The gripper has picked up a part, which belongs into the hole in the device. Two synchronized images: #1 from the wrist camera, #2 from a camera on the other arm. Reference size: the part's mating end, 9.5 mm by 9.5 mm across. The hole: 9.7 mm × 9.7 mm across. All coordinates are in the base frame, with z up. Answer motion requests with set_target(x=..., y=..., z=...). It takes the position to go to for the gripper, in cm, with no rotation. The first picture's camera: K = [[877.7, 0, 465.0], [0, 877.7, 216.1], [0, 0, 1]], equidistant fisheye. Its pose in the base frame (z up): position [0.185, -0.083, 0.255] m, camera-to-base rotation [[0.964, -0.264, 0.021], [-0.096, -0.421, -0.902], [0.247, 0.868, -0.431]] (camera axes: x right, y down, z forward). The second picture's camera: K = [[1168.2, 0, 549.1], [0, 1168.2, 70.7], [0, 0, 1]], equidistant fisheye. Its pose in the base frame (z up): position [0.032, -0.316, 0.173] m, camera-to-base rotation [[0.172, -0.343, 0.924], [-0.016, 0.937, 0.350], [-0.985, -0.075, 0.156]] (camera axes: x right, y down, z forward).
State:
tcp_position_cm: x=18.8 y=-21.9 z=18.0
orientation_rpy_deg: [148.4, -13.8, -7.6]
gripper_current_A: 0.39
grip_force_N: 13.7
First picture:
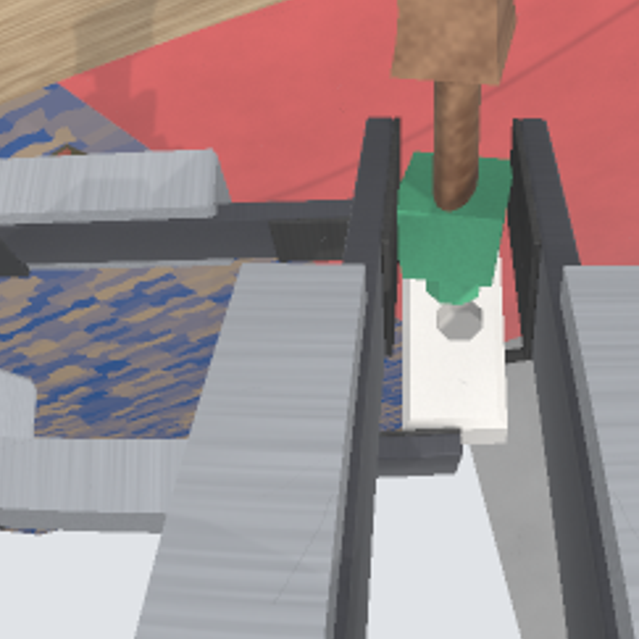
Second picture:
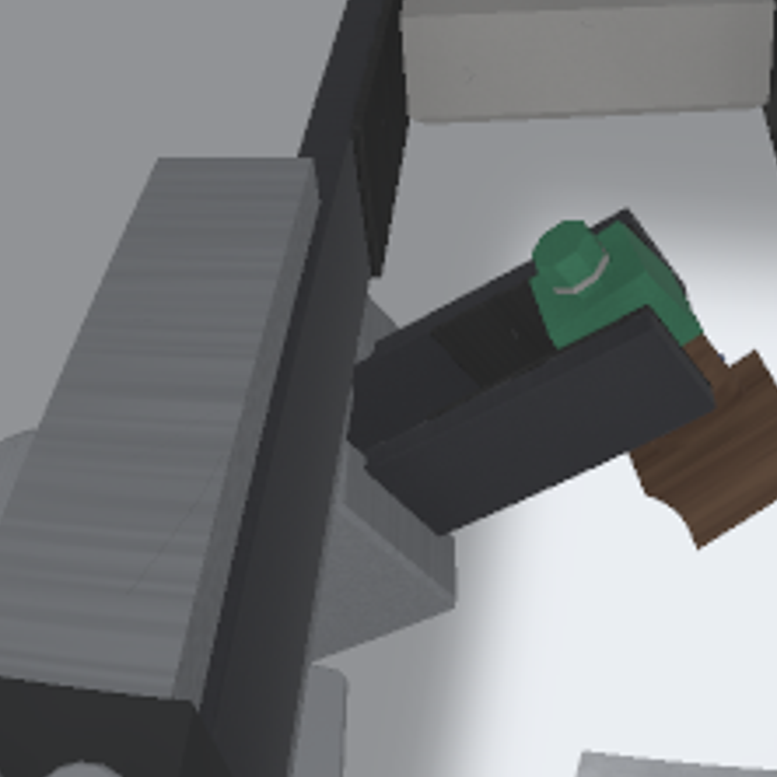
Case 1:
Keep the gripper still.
set_target(x=18.8, y=-21.9, z=18.0)
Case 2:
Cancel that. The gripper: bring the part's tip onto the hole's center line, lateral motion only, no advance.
set_target(x=18.9, y=-21.9, z=17.6)
